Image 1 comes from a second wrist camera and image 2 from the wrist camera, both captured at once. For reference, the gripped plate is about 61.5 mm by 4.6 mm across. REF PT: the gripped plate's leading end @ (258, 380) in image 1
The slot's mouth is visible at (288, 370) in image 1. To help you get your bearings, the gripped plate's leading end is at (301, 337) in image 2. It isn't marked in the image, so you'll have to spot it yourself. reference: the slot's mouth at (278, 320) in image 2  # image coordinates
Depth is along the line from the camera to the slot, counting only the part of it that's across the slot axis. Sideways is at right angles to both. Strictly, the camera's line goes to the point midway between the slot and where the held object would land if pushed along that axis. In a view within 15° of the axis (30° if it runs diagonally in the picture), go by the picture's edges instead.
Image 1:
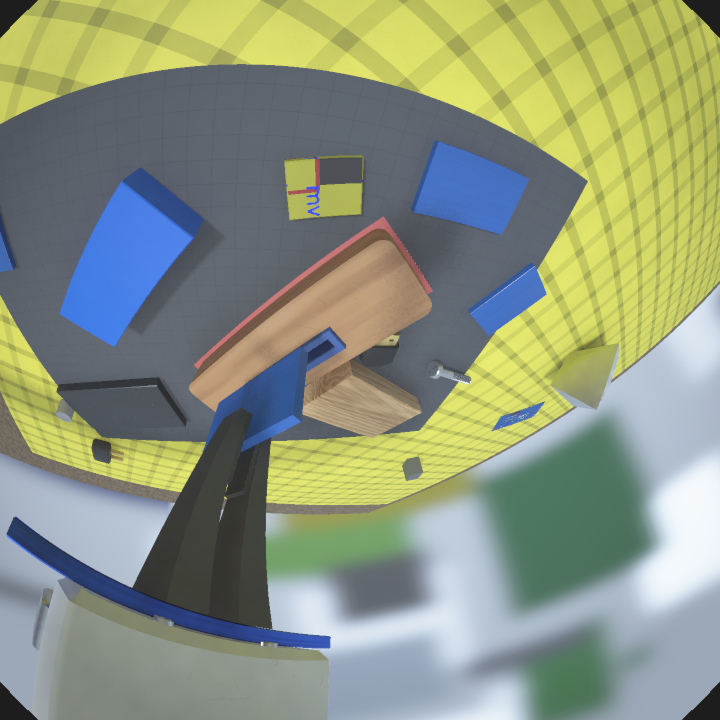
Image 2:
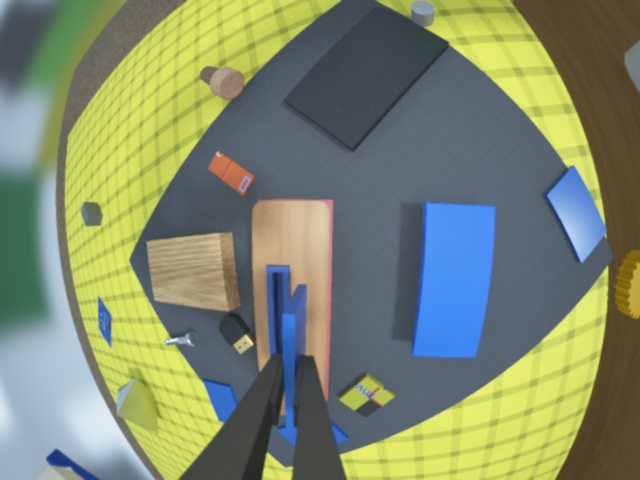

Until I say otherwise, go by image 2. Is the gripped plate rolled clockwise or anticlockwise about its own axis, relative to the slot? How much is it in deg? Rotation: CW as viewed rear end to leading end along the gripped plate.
1 deg clockwise
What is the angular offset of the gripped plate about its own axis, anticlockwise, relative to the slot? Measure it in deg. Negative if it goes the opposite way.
-1
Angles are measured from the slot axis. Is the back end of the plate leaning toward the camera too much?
No
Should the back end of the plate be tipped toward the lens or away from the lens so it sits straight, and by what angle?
Toward the lens, 2°
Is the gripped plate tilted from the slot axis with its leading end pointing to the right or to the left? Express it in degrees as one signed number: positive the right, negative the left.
2
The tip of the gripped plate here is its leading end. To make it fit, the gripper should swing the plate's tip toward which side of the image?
Left
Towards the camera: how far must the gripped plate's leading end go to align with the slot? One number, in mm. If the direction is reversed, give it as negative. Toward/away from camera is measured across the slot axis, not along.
-5
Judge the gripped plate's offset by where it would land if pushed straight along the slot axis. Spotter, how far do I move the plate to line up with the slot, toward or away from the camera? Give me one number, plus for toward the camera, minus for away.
-5 mm
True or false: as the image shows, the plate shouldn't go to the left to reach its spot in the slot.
False
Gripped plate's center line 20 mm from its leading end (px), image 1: (250, 410)
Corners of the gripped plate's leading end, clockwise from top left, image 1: (219, 402), (301, 346), (308, 352), (225, 407)
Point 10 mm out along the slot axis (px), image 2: (276, 327)
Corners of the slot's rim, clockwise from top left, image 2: (272, 272), (282, 273), (284, 362), (276, 361)
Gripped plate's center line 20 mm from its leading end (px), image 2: (296, 356)
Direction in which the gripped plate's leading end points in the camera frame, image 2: [0.06, -0.10, 0.99]
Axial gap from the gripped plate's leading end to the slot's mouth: 23 mm
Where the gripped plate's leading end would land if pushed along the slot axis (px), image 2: (304, 321)
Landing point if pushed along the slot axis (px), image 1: (268, 352)
